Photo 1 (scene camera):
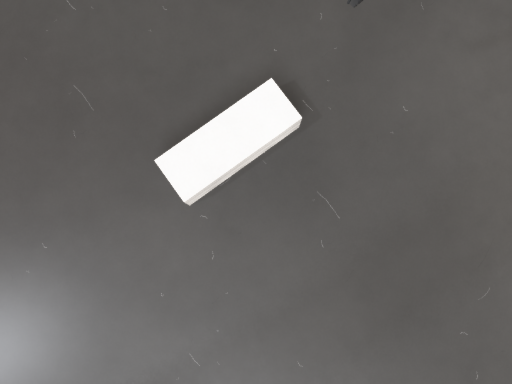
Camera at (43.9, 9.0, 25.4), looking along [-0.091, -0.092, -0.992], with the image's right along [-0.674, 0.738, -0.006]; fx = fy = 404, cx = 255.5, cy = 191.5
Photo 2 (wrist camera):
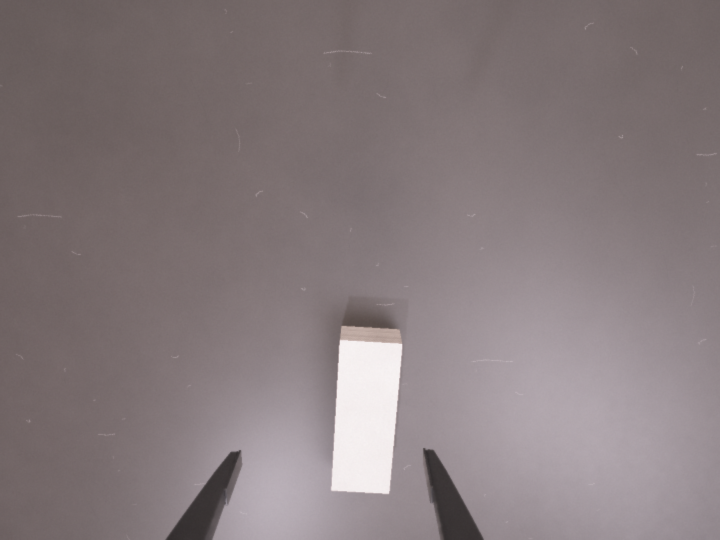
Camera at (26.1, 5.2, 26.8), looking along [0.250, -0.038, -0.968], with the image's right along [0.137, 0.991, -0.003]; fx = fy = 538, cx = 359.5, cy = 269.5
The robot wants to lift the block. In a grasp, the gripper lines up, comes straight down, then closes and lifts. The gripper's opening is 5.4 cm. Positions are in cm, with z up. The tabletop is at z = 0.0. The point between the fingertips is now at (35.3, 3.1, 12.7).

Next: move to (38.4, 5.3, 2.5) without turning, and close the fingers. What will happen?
The fingers miss it, and close on air.

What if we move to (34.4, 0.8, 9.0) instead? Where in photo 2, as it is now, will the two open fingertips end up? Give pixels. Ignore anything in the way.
(198, 382) and (347, 380)

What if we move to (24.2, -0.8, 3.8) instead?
(143, 103) and (274, 102)
